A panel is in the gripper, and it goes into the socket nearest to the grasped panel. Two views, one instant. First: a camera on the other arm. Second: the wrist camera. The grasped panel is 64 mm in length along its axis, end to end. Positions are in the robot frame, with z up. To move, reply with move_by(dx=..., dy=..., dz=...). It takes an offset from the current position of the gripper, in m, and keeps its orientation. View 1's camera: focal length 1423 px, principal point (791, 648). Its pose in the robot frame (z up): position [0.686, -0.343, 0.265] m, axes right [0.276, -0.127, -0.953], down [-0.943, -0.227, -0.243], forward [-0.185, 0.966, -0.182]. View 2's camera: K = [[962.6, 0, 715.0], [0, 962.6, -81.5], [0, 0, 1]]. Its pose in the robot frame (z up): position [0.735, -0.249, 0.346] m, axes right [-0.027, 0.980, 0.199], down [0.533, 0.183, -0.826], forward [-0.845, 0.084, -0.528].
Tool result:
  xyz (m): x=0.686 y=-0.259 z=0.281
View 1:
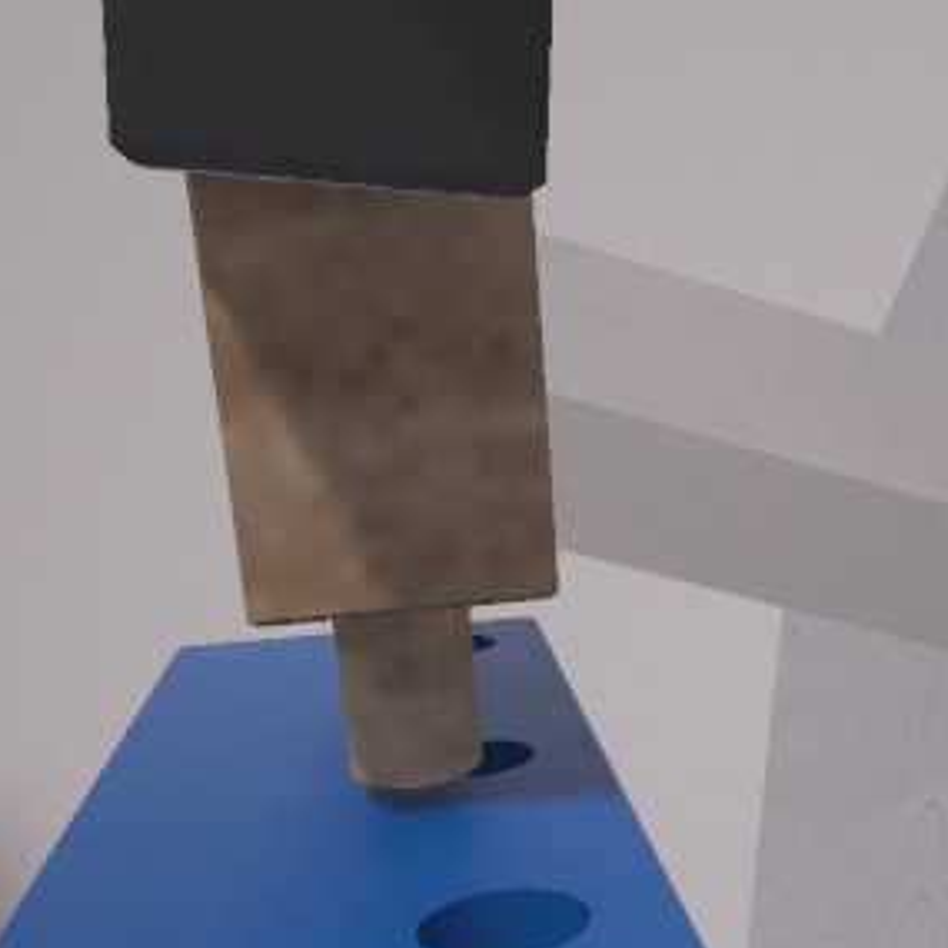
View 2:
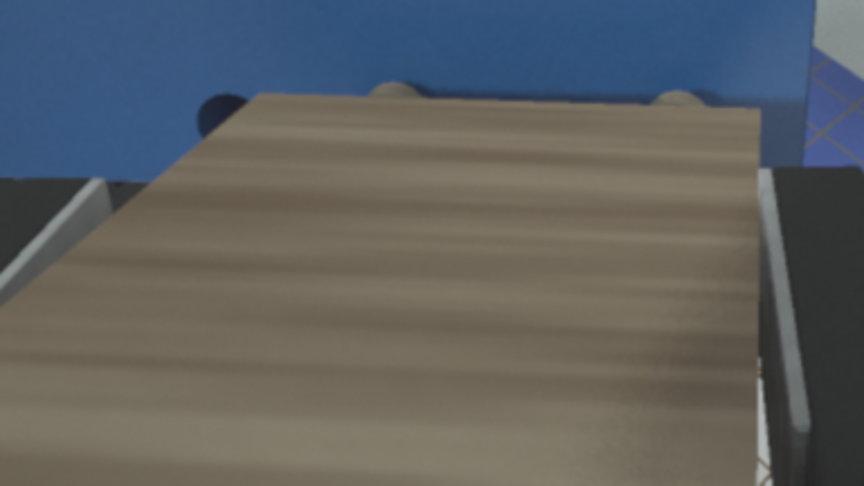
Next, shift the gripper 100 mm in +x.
move_by(dx=0.100, dy=0.000, dz=0.000)

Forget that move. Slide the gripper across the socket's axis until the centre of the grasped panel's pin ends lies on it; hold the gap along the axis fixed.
move_by(dx=0.001, dy=0.006, dz=-0.003)
